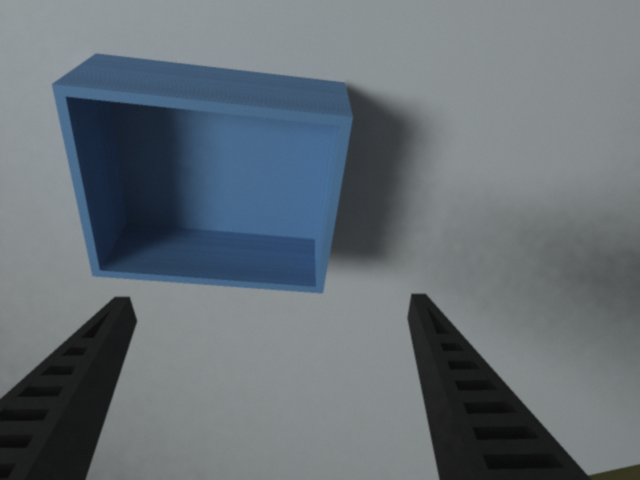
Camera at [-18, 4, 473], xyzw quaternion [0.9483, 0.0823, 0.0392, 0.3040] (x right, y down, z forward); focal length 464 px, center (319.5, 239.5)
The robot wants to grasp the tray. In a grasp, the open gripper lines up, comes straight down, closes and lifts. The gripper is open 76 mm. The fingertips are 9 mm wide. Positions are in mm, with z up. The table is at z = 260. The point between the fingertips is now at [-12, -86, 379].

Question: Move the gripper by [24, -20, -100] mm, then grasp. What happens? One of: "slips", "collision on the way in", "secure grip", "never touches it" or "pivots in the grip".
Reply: secure grip
